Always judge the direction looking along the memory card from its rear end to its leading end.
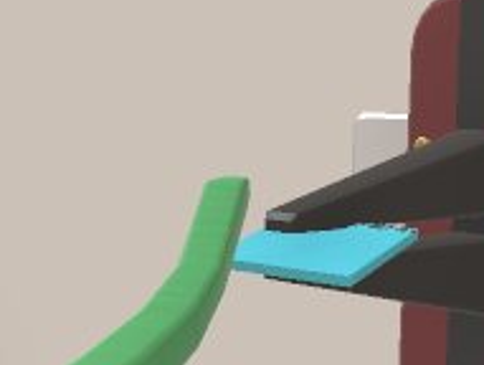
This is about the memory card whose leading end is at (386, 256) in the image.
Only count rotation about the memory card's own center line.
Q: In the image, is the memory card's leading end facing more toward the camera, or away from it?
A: Toward

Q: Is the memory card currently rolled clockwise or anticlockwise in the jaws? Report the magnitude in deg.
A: 16° clockwise

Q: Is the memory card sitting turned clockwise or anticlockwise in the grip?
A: Clockwise
